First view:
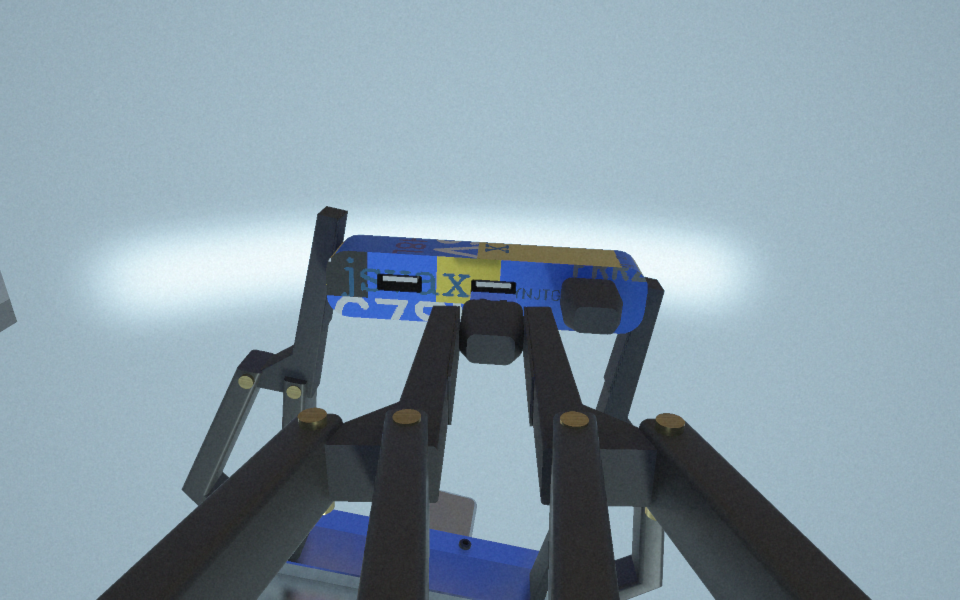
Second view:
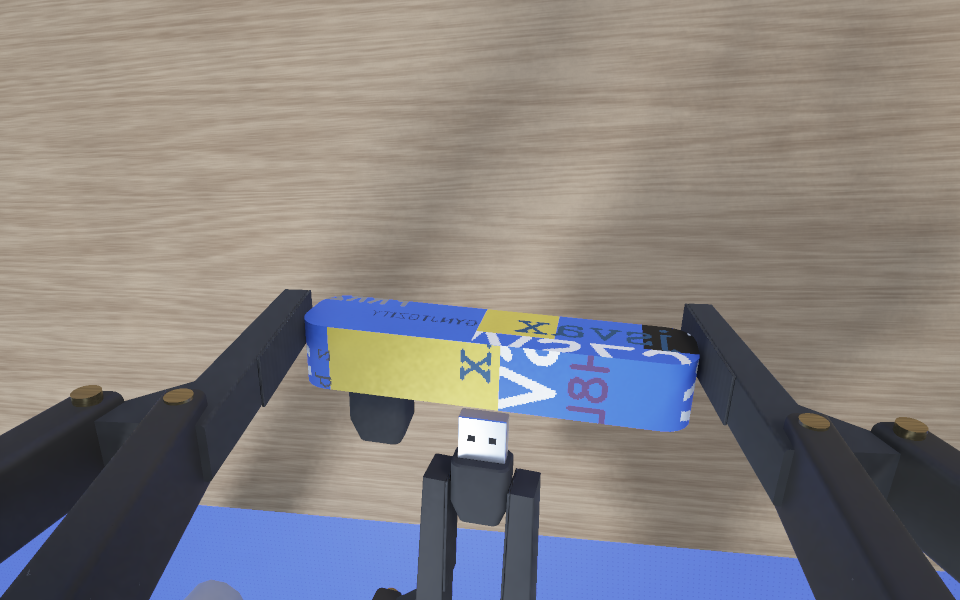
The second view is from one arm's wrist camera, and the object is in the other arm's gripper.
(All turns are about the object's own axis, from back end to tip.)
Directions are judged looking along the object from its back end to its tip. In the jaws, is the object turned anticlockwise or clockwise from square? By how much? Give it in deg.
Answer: clockwise, 2.7 deg
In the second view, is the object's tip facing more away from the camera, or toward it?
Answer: toward
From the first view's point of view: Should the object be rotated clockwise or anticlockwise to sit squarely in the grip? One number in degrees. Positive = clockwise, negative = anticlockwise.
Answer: -2.7
